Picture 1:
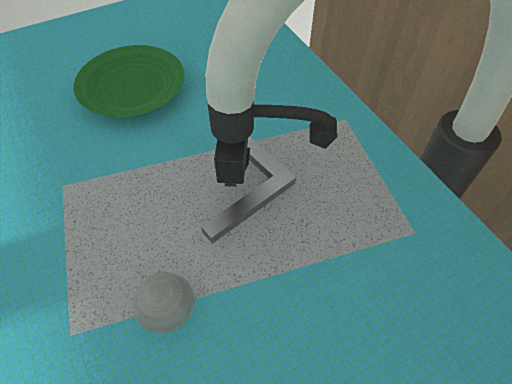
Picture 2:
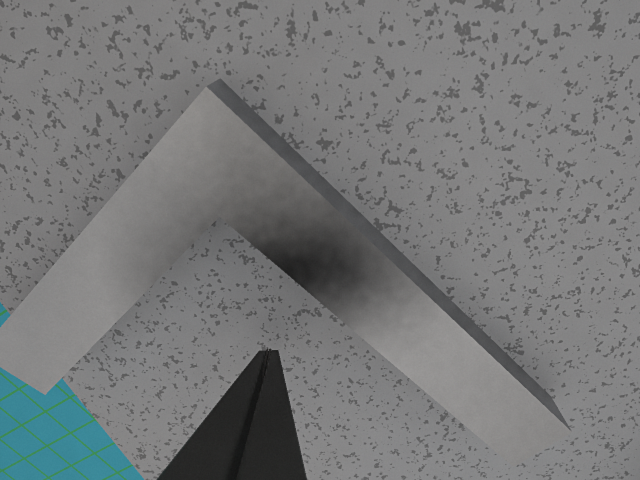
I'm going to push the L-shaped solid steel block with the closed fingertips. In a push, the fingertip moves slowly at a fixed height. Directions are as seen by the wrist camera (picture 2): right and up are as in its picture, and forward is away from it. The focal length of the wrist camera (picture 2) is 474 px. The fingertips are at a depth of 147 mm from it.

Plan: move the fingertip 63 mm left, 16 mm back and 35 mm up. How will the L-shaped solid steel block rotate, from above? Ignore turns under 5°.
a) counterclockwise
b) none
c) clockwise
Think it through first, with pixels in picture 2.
The push goes from [269, 359] to [37, 248].
In picture 2, it goes mostly left.
The center of mass is at [284, 289].
The push's line passes below the center of mass.
Pushing left, below the center of mass, turns it clockwise.
Answer: c

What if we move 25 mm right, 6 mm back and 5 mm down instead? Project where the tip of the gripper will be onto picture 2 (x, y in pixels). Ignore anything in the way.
[353, 381]

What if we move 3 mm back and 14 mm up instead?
[268, 314]

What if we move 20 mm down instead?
[269, 425]
